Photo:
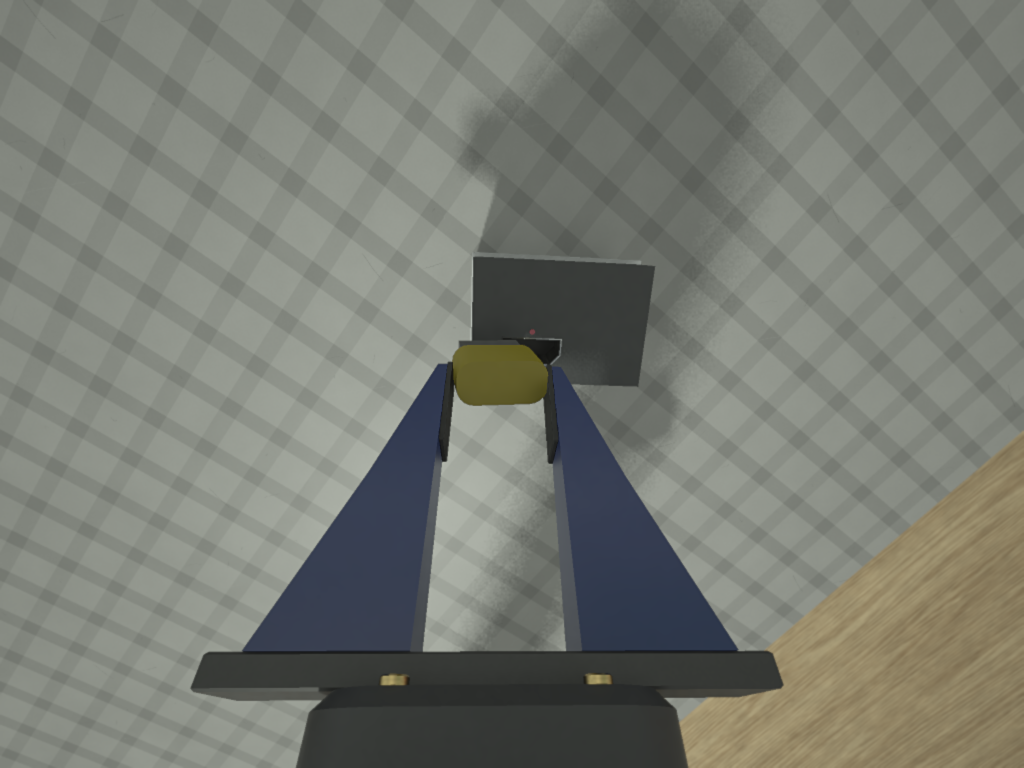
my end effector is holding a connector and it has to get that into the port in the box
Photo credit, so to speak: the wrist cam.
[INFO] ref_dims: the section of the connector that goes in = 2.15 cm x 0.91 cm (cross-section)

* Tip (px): [487, 352]
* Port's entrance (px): [531, 351]
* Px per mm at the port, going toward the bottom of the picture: 2.5
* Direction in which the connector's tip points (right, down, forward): [-0.19, -0.33, 0.93]
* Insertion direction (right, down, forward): [-0.04, -0.30, 0.95]
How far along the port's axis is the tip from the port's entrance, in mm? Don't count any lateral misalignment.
Hard to tell from nearly end-on: probably 0 to 11 mm. A look from the side would settle it.
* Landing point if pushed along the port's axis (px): [487, 350]
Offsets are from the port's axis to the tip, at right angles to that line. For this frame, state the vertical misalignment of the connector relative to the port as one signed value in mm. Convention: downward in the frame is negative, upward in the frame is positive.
+0.7 mm
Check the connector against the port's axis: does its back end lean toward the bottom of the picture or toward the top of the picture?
Down
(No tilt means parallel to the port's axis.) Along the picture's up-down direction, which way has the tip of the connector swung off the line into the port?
Upward
